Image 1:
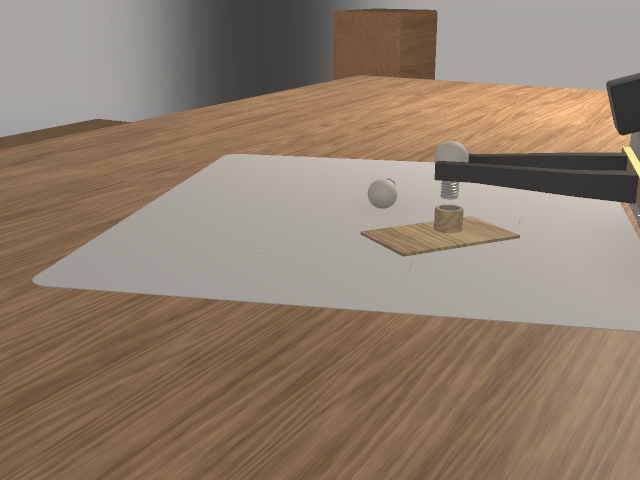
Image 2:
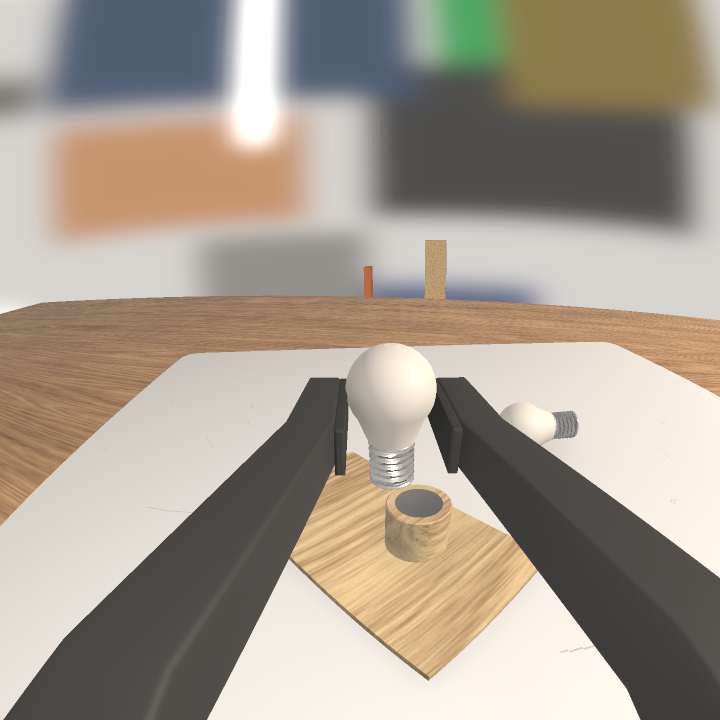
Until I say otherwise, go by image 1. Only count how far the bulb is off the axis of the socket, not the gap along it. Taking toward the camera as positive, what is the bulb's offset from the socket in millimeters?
7.9 mm
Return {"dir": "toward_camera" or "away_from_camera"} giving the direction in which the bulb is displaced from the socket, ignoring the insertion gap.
{"dir": "toward_camera"}
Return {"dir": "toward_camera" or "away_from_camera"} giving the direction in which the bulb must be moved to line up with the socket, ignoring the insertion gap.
{"dir": "away_from_camera"}
